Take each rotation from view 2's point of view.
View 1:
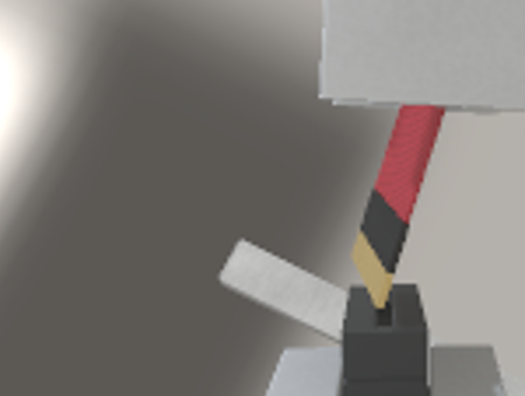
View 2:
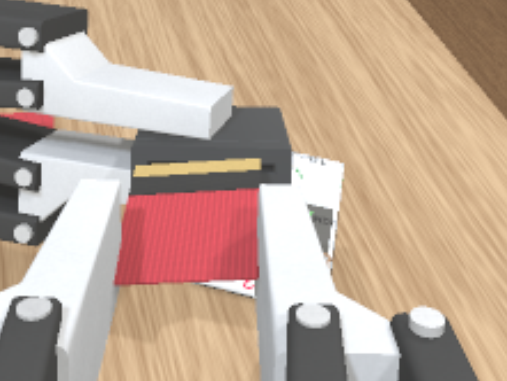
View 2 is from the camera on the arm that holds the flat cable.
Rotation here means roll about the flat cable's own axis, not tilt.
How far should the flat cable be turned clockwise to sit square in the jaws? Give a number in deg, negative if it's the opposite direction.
8
